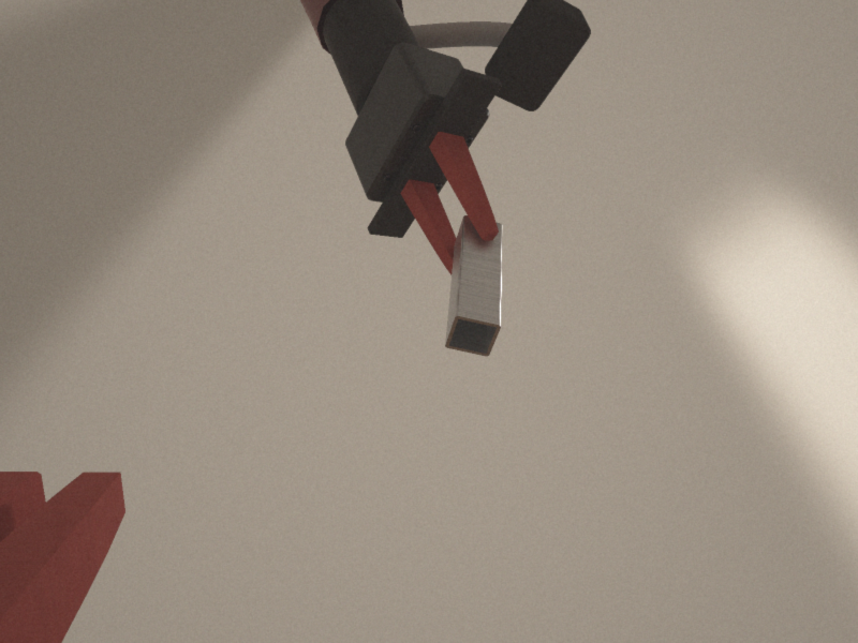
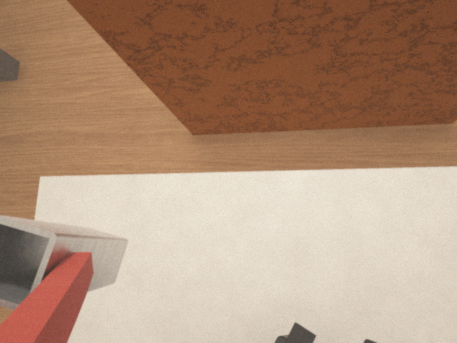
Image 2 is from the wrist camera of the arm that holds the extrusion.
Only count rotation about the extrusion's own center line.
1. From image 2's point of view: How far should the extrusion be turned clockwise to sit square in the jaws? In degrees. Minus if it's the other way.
-15.6
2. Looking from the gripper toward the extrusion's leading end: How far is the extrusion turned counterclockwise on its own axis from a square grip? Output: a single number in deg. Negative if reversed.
-15.6
